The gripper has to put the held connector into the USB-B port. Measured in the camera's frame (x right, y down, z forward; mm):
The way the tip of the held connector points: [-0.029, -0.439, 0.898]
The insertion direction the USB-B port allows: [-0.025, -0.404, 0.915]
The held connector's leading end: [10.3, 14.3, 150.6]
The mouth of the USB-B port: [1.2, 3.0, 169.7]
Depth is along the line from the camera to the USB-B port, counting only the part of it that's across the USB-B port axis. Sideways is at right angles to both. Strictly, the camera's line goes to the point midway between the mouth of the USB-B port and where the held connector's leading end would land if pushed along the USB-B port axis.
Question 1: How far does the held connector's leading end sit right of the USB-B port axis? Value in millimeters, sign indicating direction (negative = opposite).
8.2

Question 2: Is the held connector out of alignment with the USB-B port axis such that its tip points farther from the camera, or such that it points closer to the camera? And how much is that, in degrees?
closer, 2°

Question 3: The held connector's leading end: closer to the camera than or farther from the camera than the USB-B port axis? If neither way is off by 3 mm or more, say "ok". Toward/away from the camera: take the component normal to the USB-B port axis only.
farther
